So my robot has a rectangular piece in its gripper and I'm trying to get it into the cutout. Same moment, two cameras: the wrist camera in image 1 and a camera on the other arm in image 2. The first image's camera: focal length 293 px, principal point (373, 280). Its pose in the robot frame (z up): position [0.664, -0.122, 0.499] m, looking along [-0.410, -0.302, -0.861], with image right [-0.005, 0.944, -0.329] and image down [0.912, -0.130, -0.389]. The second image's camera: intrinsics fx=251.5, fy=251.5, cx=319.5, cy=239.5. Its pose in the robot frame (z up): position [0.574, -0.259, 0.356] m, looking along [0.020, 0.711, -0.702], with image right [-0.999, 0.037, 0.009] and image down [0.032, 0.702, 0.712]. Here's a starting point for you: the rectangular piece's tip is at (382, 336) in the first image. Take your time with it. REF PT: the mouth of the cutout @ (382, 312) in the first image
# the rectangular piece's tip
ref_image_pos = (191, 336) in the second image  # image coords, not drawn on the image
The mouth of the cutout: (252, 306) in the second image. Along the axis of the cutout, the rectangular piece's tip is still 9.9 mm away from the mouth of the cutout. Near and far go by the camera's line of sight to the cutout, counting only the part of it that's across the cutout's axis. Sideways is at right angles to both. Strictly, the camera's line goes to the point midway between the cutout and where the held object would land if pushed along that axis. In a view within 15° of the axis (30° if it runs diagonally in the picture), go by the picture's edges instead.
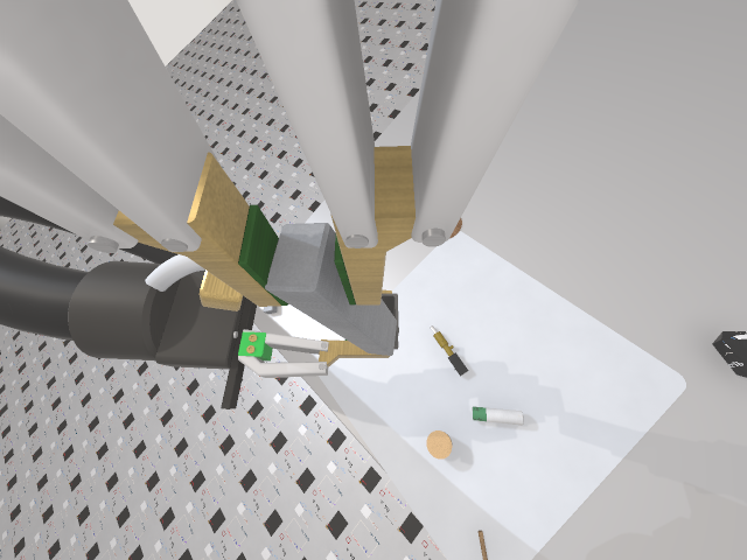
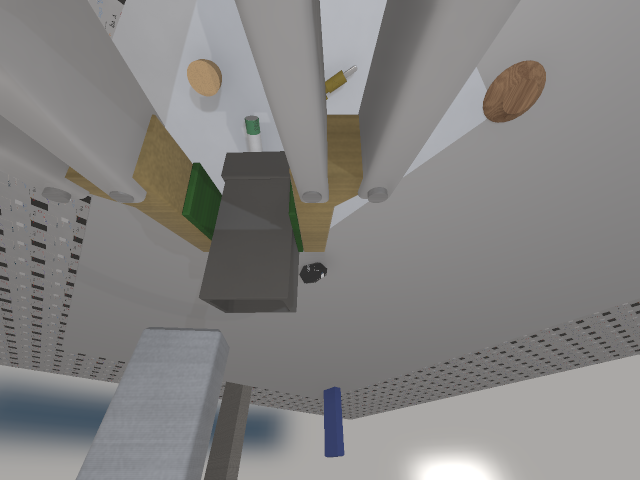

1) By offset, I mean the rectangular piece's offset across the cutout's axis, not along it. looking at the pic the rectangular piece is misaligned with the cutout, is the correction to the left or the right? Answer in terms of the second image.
to the right
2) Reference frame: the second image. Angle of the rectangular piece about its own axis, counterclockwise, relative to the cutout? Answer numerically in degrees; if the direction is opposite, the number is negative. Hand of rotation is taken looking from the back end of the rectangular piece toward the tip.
-8
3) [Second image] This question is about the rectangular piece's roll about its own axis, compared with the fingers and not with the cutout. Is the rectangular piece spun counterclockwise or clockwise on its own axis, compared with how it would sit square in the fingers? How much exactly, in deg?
8° clockwise
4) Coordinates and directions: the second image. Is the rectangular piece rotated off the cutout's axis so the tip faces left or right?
right
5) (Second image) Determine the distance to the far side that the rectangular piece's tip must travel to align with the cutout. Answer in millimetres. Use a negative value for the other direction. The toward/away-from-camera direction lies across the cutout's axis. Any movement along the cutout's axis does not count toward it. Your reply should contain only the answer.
-7.3
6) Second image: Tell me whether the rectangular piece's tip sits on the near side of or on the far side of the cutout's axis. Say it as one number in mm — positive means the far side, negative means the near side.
7.3
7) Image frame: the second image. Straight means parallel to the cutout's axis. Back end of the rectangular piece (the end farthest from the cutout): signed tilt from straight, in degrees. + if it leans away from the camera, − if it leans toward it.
-12°
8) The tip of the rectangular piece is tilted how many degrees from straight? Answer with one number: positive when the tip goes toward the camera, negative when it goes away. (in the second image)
-12°
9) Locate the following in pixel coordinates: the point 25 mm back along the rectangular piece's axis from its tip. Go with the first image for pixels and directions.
(372, 327)
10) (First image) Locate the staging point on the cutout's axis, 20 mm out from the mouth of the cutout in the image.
(382, 303)
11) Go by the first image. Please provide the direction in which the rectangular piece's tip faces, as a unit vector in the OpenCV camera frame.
[0.26, 0.39, 0.88]
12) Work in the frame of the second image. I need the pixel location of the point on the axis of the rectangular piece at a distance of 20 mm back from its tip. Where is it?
(167, 408)
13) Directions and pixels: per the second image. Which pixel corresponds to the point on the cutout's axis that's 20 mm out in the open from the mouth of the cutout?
(244, 370)
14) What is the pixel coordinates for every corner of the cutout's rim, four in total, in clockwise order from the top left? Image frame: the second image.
(207, 300), (282, 299), (290, 311), (227, 311)
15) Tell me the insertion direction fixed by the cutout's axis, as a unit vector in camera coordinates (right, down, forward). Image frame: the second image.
[0.00, -0.89, 0.46]
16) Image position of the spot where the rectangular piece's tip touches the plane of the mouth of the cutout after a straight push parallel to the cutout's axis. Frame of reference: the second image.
(197, 306)
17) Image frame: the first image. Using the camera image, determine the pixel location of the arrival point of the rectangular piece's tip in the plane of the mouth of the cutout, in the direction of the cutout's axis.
(382, 339)
